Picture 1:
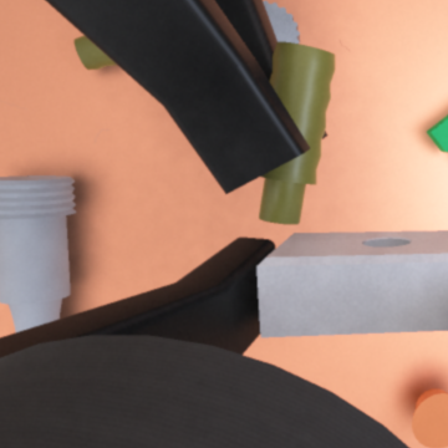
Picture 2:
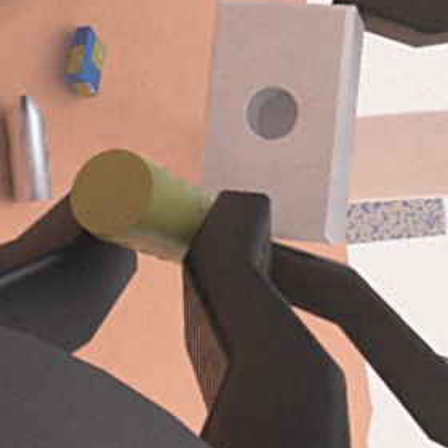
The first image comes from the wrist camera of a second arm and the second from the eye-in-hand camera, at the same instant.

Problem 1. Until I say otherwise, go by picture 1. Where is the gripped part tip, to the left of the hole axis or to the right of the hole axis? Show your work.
Tip at (279, 221), hole at (387, 241)
Gap along the axis ≈ 3.6 mm
Pushed straight in, it lands at (279, 236)
Its miss has a component of 106.9 px to the left
Scale that way ≈ 4.66 px/mm
Offset = 106.9 / 4.66 = 22.9 mm
So: Left

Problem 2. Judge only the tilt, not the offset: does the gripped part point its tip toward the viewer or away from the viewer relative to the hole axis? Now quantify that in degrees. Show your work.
If it were straight, the gripped part would be seen about 80° from end-on
It's seen about 83° from end-on
Its back end leans 83 - 80 = 3° away from the viewer, so its tip points toward the viewer
So: 3 degrees toward

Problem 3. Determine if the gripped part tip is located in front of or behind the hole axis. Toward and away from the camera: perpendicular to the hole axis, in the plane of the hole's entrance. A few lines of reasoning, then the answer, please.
Picture 1: tip at (279, 221), hole at (387, 241)
Picture 2: tip at (211, 237), hole at (271, 112)
Let g be the gap along the axis, d the offset away from picture 1's camera, and s the offset to the right in picture 1
s ≈ -22.9 mm
In picture 1 it looks 5.5 mm out along the axis: 0.98 g + 0.2 d + 0.02 s = 5.5
In picture 2 it looks -1.5 mm out along the axis: 0.27 g + 0.81 d + 0.52 s = -1.5
Solving: g = 3.7 mm, d = 11.6 mm
So: Behind
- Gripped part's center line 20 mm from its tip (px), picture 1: (293, 134)
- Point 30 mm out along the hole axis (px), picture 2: (225, 88)
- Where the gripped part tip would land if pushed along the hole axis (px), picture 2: (217, 237)

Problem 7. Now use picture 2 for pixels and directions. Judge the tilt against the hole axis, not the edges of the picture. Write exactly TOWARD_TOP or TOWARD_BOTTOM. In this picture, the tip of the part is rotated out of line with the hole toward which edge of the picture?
TOWARD_BOTTOM

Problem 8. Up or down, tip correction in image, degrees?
Up 10°
